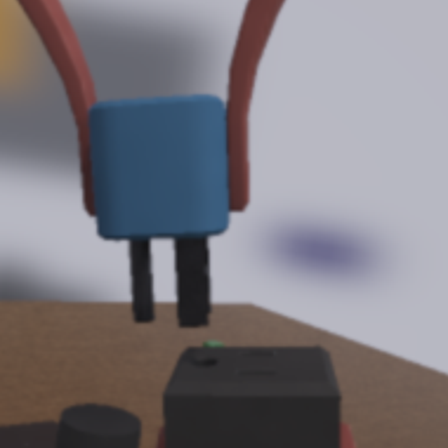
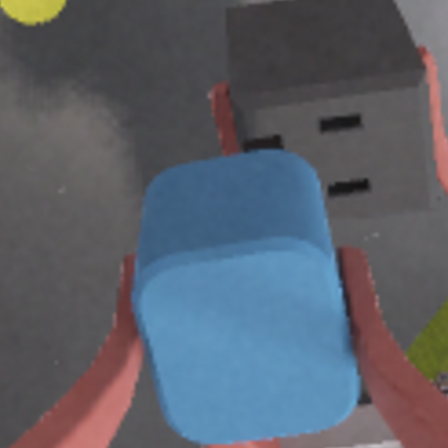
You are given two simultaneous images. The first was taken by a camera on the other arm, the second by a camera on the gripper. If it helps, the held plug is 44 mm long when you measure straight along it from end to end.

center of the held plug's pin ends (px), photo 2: (239, 180)
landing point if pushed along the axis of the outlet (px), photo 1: (173, 357)
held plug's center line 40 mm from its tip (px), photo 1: (161, 126)
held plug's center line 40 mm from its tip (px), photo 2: (245, 330)
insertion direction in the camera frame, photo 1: [0.05, 0.97, 0.22]
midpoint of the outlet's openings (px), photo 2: (314, 160)
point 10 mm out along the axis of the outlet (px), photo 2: (319, 190)
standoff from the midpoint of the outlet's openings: 8.3 mm
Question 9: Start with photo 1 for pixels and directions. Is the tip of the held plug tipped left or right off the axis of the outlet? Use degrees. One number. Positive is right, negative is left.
0
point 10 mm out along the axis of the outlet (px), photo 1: (230, 315)
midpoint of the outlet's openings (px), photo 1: (232, 361)
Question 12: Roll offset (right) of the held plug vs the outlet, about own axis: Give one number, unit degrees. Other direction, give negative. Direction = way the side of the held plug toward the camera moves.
+3
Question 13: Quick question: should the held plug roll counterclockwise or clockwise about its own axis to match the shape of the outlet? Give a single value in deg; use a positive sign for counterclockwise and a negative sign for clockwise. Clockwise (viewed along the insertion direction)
-3
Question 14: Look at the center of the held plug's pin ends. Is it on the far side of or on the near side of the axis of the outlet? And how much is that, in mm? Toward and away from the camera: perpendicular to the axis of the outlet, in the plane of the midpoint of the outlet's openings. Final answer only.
far side, 4.3 mm
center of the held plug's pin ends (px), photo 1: (171, 320)
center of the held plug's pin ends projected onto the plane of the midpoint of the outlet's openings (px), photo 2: (238, 155)
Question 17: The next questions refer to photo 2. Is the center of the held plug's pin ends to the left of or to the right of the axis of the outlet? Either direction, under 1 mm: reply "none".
left
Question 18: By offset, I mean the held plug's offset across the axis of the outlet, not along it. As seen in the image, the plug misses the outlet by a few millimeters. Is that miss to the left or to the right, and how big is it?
To the left, 12.8 mm
